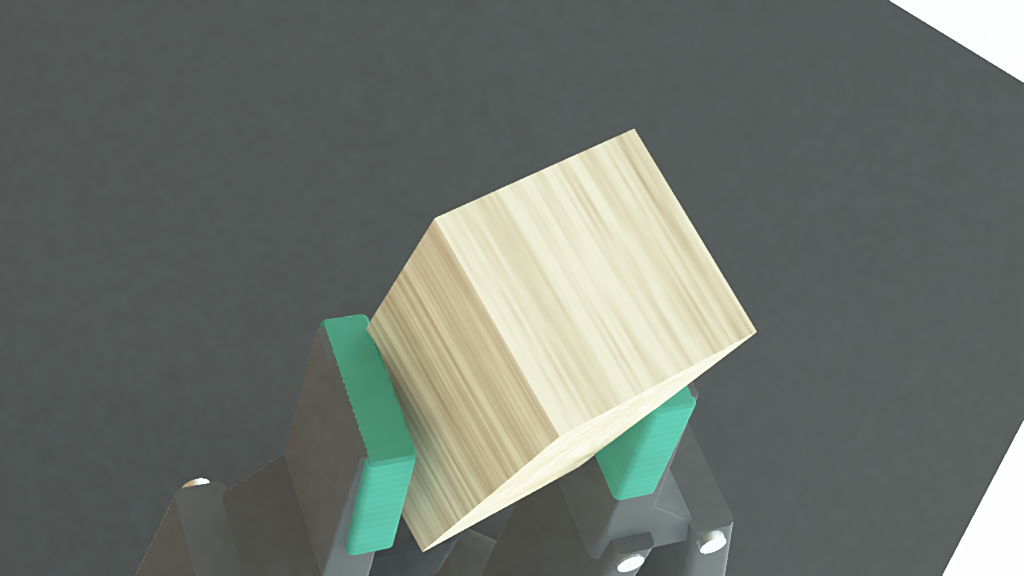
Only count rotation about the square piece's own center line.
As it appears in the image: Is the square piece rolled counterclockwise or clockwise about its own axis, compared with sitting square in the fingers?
counterclockwise
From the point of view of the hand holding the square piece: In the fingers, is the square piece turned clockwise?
yes
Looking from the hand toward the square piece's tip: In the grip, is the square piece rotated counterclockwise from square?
no
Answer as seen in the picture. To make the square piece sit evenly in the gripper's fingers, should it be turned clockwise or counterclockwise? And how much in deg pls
clockwise, 16.0°
